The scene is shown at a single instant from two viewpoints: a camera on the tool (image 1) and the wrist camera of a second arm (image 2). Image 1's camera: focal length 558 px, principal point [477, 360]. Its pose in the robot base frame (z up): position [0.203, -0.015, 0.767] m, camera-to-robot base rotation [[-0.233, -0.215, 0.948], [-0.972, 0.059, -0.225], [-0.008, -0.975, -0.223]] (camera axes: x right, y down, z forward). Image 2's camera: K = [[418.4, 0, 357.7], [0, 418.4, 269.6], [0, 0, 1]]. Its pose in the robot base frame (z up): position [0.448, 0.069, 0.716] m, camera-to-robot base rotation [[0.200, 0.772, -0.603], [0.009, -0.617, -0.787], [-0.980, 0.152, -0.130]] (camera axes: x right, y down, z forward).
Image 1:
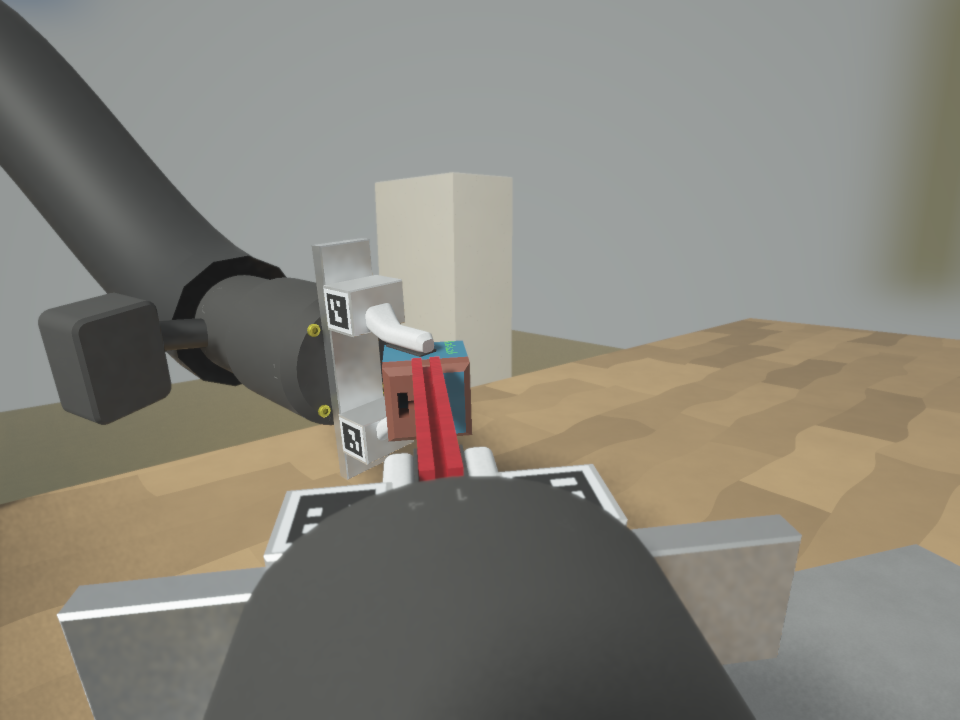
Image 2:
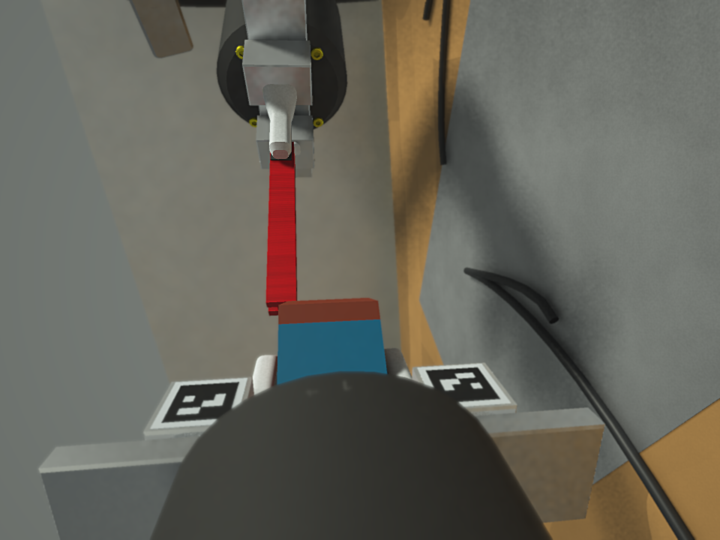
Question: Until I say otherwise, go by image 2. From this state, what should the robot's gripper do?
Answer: Move the held H-shaped piece 13.0 mm to the right and 5.9 mm toward the viewer. Then push it straight in.
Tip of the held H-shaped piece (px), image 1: [426, 370]
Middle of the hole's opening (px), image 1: [411, 404]
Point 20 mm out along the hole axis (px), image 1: [412, 431]
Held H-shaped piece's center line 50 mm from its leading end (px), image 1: [436, 442]
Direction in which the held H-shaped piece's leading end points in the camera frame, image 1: [-0.13, -0.32, 0.94]
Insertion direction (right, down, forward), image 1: [-0.12, -0.33, 0.94]
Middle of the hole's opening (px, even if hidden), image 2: [325, 309]
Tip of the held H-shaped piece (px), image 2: [282, 308]
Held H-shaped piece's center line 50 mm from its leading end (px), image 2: [282, 188]
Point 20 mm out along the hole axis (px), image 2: [323, 253]
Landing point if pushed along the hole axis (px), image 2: [282, 319]
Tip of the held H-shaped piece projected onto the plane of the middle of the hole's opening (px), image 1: [425, 366]
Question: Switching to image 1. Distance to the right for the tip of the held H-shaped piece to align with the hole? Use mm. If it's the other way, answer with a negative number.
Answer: -5.3
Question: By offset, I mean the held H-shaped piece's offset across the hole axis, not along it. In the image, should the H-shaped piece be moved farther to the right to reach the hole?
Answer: No
